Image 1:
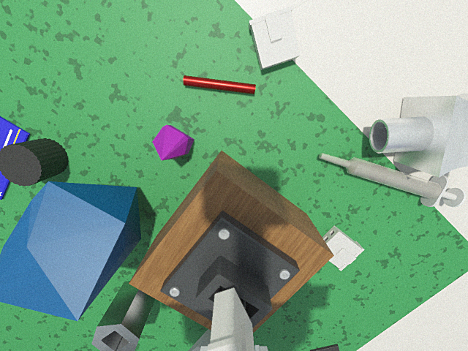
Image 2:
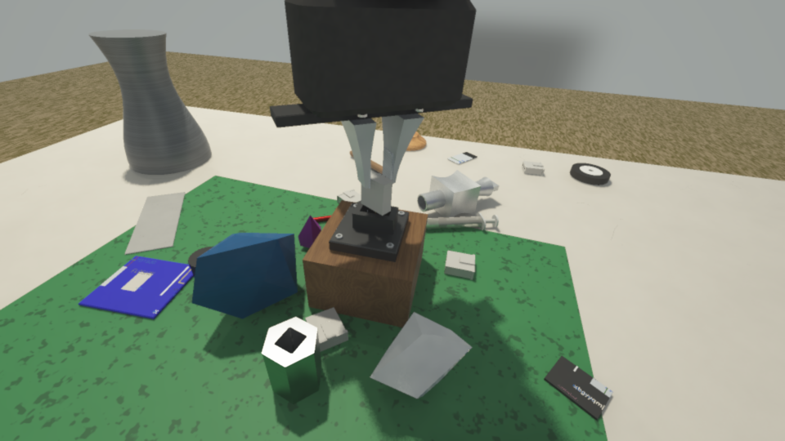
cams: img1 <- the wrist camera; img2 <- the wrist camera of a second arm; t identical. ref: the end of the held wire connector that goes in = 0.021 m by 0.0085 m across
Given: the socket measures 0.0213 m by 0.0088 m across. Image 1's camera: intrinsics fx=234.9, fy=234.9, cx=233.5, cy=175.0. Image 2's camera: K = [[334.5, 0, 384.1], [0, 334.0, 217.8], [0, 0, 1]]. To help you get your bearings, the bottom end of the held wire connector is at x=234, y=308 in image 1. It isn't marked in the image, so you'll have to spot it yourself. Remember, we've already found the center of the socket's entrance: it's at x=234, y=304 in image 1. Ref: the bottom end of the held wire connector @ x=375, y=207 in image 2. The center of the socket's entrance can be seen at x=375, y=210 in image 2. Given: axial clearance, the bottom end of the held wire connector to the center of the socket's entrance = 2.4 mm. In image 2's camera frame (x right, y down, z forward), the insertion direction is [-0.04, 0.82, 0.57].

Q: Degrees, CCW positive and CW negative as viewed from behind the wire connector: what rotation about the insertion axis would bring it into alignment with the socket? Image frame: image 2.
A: 30°

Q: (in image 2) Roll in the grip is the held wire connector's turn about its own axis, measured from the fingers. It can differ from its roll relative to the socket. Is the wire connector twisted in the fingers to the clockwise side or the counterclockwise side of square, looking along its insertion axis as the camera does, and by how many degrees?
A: the counterclockwise side, 22 degrees

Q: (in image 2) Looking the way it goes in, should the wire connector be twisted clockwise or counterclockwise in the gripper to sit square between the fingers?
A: It should be twisted clockwise in the gripper.

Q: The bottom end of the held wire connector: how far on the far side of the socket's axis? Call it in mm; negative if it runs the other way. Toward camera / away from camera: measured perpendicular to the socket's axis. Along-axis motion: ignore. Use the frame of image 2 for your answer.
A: 0.0
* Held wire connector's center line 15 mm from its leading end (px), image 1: x=234, y=343
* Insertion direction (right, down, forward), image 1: [0.00, -0.30, 0.95]
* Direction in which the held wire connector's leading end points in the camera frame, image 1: [0.00, -0.30, 0.95]
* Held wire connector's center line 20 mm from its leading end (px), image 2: x=376, y=182
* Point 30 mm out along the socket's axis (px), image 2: x=376, y=172
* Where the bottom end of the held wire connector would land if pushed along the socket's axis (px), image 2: x=375, y=210
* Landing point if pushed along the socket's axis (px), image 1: x=234, y=304
